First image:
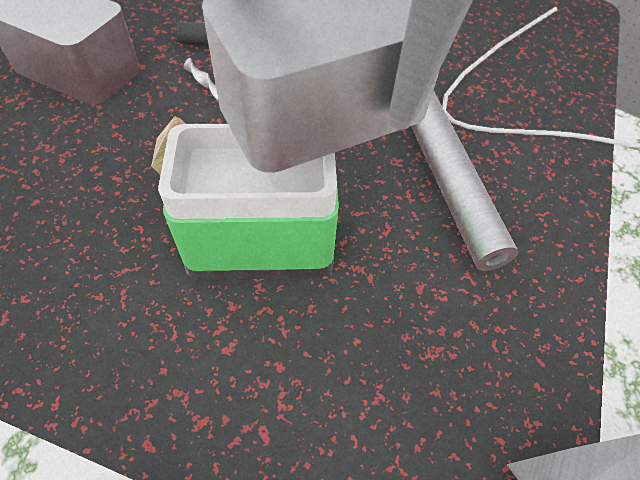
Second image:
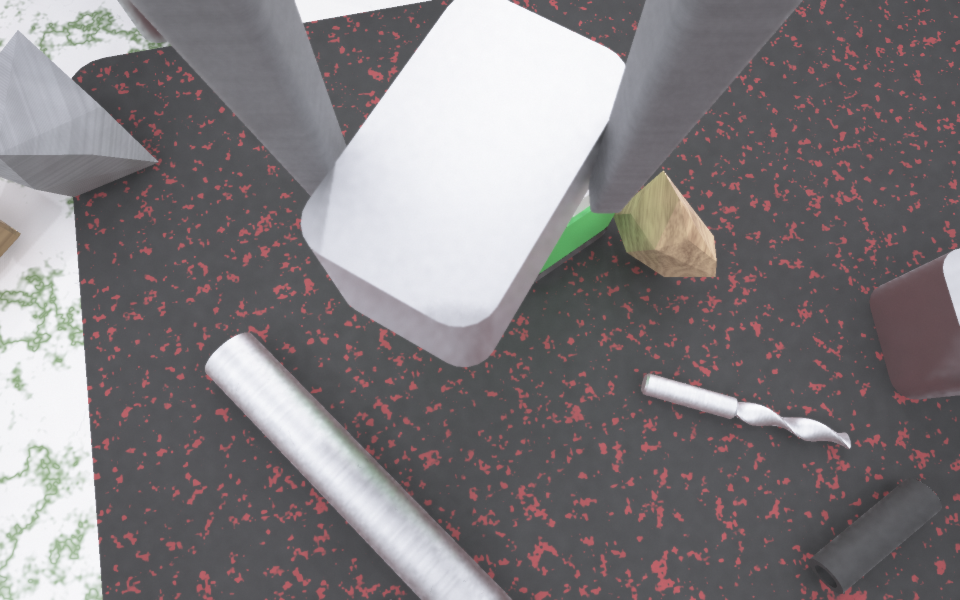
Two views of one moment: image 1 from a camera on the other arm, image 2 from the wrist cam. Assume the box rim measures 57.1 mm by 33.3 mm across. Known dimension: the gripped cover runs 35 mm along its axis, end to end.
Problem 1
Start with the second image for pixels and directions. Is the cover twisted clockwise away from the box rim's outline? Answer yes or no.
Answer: No

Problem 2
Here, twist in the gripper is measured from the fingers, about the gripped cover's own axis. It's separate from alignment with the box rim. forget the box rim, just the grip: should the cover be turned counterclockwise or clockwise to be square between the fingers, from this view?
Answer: counterclockwise

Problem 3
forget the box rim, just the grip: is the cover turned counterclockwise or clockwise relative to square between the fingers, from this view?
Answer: clockwise

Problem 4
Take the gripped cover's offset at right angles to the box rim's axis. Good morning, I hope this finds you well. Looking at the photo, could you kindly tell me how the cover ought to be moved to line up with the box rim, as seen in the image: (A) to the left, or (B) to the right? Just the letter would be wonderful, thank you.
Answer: B

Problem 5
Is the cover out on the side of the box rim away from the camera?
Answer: No

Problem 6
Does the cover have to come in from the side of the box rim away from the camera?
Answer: No

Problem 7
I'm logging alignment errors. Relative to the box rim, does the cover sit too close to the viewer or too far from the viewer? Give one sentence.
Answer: It sits too close to the viewer.

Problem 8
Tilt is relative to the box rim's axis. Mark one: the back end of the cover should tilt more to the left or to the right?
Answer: right
